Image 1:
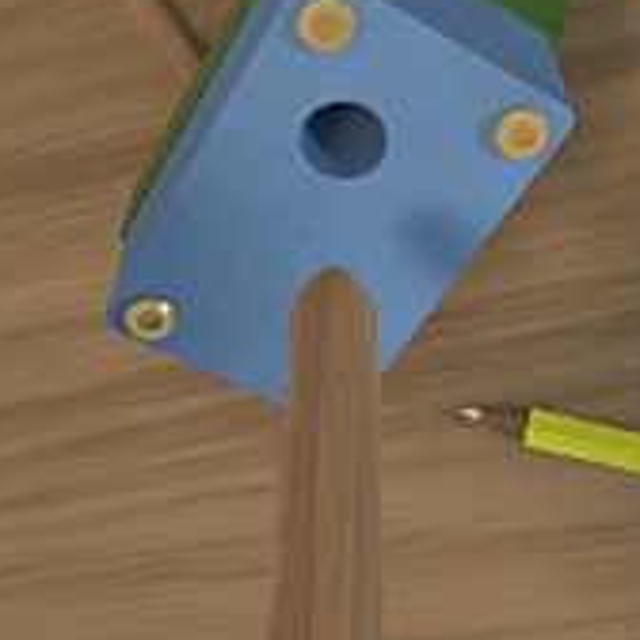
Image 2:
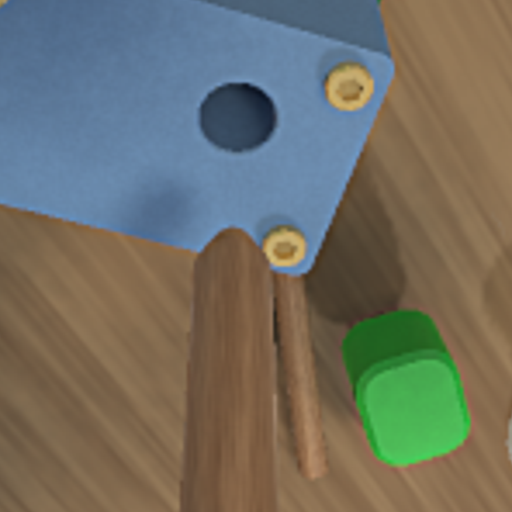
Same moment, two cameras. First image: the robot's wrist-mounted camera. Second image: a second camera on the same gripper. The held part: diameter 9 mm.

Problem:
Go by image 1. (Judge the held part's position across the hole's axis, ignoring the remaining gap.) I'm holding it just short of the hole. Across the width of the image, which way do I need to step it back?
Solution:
To the right.
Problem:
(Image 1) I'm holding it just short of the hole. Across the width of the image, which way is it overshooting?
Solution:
To the left.
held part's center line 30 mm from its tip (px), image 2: [230, 420]
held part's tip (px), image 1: [334, 284]
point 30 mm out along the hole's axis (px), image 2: [238, 242]
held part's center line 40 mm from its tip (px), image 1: [326, 563]
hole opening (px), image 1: [343, 142]
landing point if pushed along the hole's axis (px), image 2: [232, 114]
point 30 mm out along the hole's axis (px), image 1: [342, 273]
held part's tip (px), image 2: [232, 243]
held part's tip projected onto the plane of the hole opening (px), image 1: [336, 146]
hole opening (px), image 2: [237, 119]
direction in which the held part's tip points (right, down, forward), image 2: [-0.01, -0.63, 0.78]
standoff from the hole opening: 31.4 mm
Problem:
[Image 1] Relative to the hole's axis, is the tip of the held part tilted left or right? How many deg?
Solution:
0°
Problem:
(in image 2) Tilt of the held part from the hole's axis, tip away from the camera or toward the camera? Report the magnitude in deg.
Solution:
0°
